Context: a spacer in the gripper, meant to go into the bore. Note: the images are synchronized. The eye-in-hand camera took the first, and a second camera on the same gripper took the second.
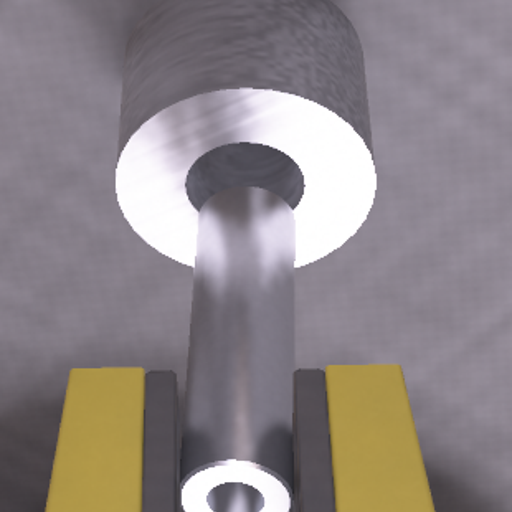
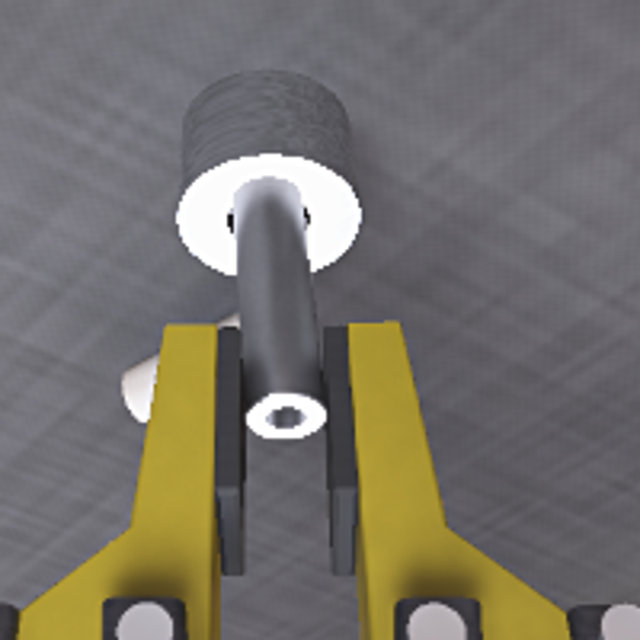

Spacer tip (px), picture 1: (246, 222)
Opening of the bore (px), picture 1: (245, 186)
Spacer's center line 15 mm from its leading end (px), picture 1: (241, 352)
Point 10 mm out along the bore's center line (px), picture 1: (246, 272)
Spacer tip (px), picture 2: (267, 199)
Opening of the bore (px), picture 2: (268, 220)
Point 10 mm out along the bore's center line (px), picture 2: (270, 284)
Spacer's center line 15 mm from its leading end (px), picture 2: (276, 302)
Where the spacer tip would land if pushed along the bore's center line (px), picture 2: (267, 197)
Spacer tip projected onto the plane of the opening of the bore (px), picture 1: (246, 219)
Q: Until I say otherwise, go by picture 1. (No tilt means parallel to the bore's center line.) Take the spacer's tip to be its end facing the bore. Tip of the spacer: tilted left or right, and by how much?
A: Right by 2.2°
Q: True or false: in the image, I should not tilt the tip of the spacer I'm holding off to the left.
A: False
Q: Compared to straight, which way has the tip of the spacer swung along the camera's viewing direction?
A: Away from the camera
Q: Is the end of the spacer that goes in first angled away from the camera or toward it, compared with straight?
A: away
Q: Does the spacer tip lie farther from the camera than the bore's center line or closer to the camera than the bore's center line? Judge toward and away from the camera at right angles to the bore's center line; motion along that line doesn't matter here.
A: Farther
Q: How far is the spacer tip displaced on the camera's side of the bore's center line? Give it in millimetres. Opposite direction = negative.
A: -4.0
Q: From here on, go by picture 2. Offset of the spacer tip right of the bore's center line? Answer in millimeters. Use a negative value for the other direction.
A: -0.1
